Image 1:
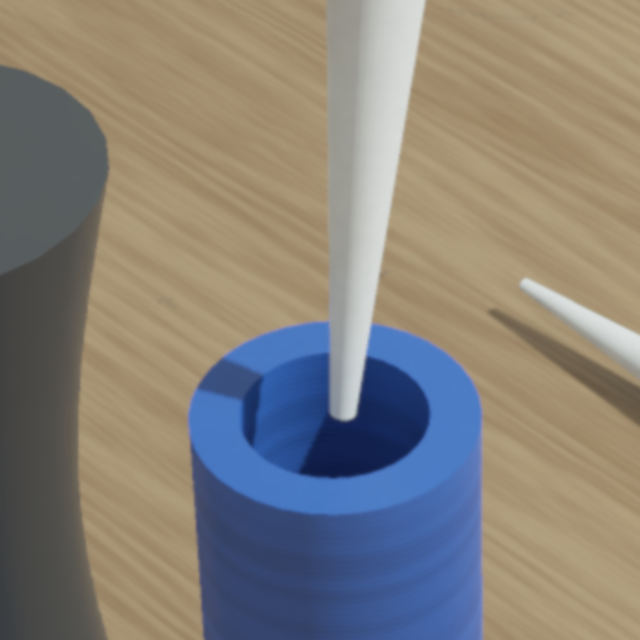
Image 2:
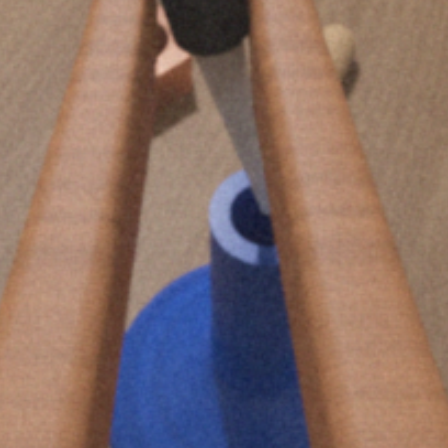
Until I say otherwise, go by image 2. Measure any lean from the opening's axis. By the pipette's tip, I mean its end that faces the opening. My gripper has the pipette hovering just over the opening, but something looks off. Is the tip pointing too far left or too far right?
Too far right.
